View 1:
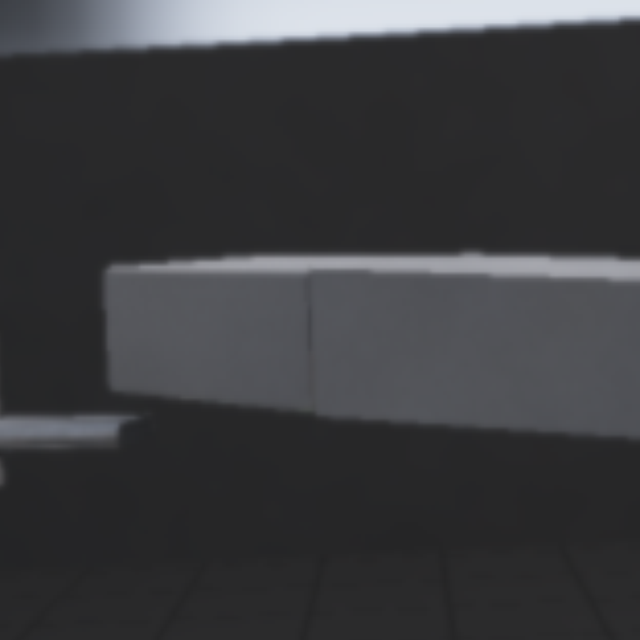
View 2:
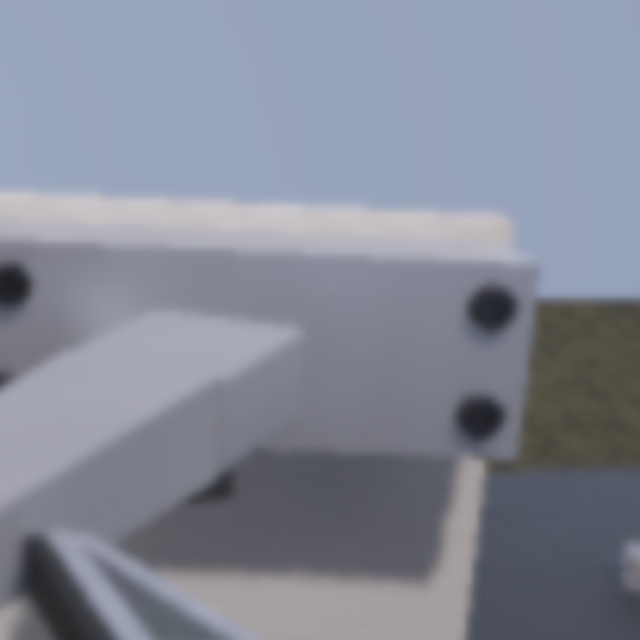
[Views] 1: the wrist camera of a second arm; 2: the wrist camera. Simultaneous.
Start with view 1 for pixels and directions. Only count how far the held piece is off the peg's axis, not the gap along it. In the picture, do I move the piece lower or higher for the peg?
Move it lower in the picture.

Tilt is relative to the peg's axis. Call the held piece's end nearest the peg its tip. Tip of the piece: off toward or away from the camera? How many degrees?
Away, 32°

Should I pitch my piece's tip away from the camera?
No.

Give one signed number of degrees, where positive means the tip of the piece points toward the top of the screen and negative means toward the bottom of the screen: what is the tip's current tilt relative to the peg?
4

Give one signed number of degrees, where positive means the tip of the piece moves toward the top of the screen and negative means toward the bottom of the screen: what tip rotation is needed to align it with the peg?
-4

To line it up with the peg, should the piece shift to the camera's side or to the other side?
the other side

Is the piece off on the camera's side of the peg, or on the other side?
the camera's side
